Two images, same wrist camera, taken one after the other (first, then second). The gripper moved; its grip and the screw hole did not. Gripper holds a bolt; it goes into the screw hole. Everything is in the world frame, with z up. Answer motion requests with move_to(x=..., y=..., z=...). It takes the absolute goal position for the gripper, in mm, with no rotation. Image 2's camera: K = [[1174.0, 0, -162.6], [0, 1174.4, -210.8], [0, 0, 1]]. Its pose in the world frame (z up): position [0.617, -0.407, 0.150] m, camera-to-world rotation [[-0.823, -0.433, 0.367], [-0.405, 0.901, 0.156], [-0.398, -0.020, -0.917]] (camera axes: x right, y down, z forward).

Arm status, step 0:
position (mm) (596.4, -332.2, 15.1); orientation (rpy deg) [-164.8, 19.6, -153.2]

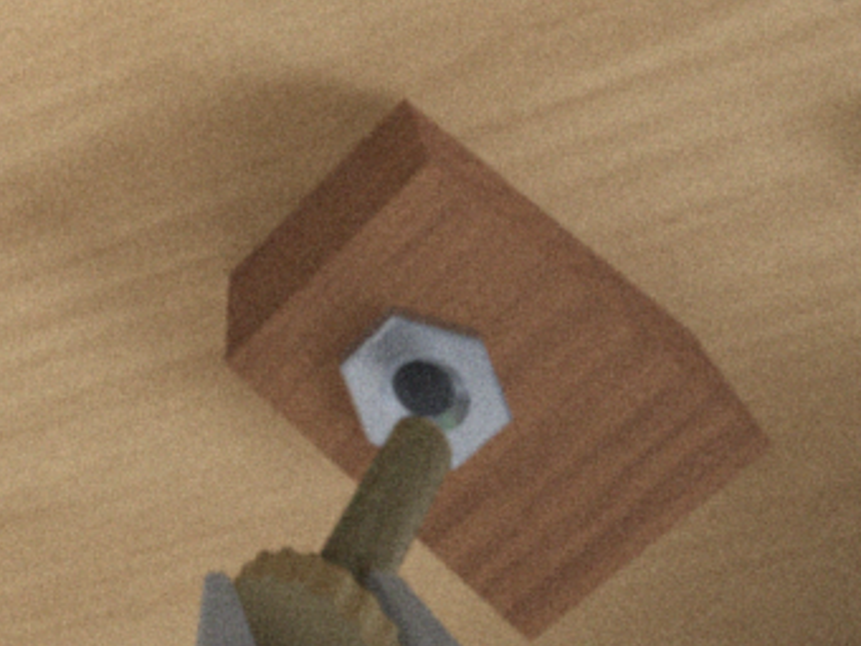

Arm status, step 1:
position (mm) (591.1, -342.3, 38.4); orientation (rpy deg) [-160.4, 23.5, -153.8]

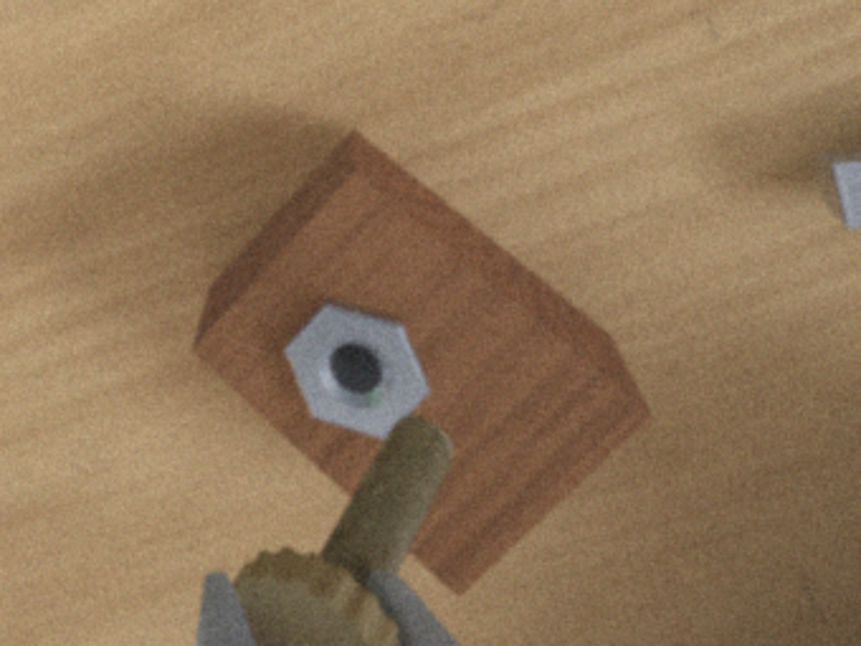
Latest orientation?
[-160.4, 23.5, -153.8]
